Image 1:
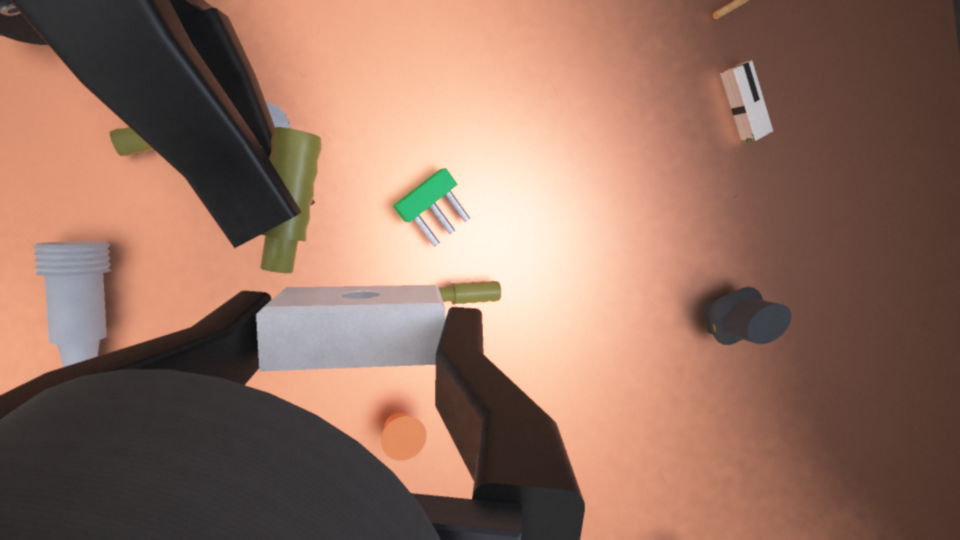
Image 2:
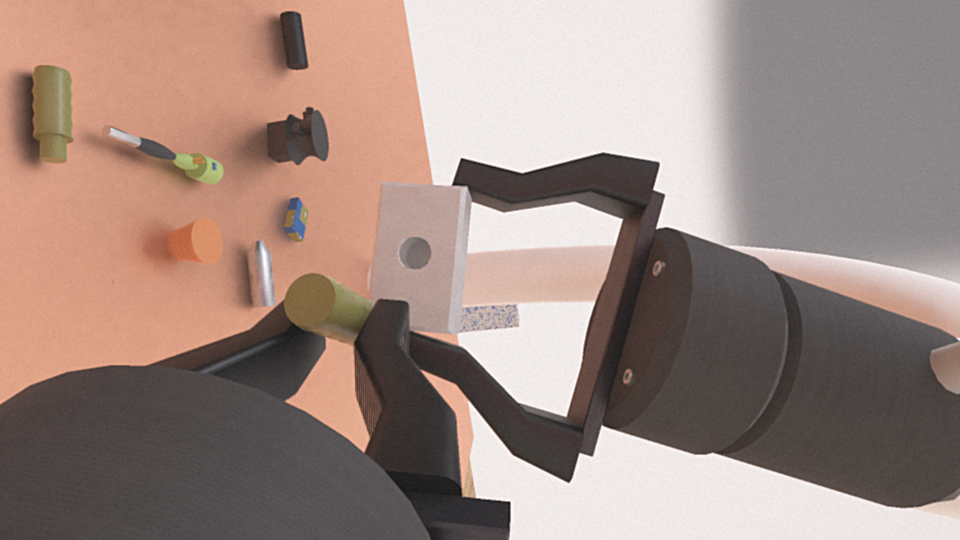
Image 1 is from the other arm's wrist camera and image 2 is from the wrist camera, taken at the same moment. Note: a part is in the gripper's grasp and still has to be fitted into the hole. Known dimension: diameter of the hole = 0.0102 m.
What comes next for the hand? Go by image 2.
Swing the part's back end 10 degrees down in the image and 6 degrees closer to the camera, pivoting on its tip. Shift the part 25.0 mm up in the image and 6.4 mm closer to the camera. Then guide it straight in.
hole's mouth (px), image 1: (361, 294)
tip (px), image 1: (276, 270)
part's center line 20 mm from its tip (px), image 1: (287, 201)
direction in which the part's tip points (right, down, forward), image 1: [-0.17, 0.98, 0.04]
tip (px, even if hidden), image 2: (372, 328)
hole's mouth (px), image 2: (414, 252)
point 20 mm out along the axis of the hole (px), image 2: (397, 243)
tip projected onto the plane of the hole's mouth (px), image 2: (377, 328)
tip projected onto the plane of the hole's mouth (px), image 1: (277, 289)
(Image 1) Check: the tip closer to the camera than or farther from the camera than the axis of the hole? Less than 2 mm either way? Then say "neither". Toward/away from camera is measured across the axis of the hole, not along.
farther
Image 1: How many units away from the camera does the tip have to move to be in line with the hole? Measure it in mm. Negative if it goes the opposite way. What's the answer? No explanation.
-12.9
